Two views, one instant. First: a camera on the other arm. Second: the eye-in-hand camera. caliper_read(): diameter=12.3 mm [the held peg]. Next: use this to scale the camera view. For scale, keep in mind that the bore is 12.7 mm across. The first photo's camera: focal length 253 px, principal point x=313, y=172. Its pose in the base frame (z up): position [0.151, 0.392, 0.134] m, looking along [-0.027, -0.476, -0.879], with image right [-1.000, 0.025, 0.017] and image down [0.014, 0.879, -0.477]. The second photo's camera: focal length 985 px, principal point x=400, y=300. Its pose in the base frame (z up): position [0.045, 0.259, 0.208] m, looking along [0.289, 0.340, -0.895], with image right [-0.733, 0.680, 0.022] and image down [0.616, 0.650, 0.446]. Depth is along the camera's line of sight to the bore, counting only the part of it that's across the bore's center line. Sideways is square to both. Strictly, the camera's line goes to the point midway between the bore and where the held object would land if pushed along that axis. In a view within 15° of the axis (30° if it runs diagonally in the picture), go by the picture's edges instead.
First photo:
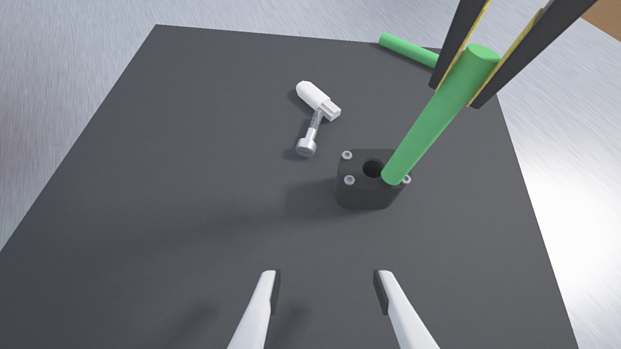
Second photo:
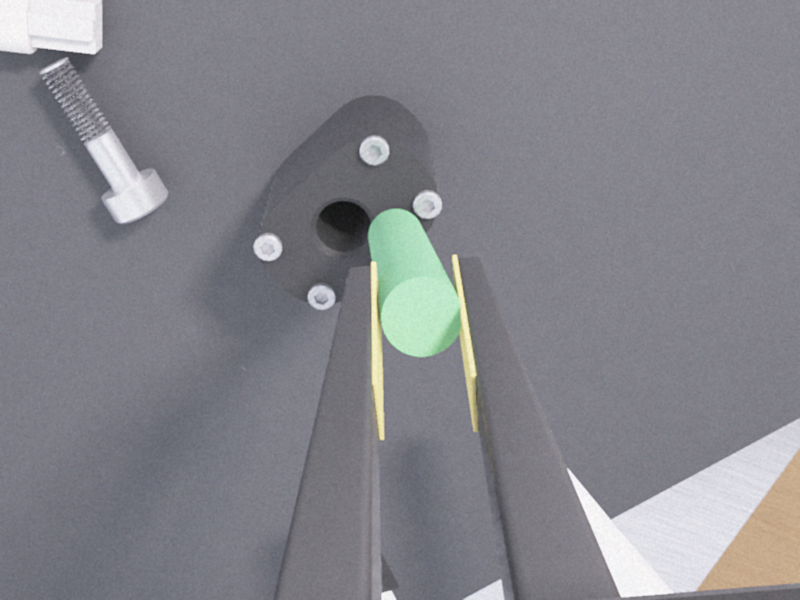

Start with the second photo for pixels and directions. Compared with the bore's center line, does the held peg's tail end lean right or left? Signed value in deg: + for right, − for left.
1.7

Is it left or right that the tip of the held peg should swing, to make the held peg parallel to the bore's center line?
right

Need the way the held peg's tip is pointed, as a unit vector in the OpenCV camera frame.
[-0.06, -0.22, 0.97]

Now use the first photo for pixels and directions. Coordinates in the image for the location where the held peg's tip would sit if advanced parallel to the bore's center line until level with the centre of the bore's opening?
x=389, y=179

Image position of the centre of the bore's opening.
x=373, y=168

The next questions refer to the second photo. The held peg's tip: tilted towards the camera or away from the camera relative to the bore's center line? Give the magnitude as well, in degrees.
away, 13.6 degrees

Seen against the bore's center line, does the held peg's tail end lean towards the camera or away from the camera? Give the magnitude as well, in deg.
towards, 13.6 degrees

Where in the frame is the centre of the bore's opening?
x=343, y=228

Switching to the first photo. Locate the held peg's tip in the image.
x=391, y=176

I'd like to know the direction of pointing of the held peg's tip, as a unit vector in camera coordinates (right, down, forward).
[-0.20, 0.59, 0.78]

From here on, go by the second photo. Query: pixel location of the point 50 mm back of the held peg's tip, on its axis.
x=410, y=281

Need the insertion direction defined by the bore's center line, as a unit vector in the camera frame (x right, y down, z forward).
[-0.02, -0.45, 0.89]

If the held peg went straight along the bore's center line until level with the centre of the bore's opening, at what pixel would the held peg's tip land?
x=395, y=229

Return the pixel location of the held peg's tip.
x=395, y=236

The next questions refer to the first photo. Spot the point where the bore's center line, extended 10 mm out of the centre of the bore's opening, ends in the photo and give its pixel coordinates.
x=376, y=159

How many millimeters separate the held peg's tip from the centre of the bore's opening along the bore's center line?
4.2 mm

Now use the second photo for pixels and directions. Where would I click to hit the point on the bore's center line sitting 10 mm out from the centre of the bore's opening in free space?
x=342, y=246

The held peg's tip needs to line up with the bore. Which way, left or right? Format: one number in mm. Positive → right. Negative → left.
-11.9

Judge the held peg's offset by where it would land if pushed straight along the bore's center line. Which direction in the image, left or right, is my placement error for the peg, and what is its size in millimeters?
Right, 11.9 mm

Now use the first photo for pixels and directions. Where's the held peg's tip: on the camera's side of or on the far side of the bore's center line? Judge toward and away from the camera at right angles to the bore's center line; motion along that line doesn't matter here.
camera's side
